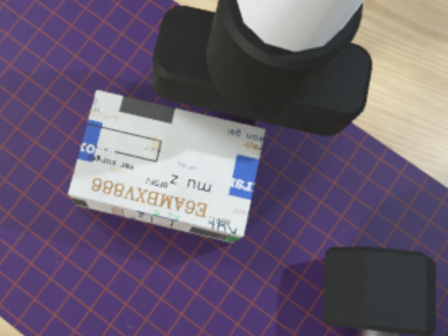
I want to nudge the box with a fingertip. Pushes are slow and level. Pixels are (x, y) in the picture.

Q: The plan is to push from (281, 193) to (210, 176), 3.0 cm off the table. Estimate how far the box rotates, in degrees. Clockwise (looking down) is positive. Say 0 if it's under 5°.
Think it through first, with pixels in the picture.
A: In the picture, it goes mostly left.
The center of mass is at (166, 168).
The push's line passes through the center of mass.
Pushing left, through the center of mass, slides it with almost no turn.
Answer: 0
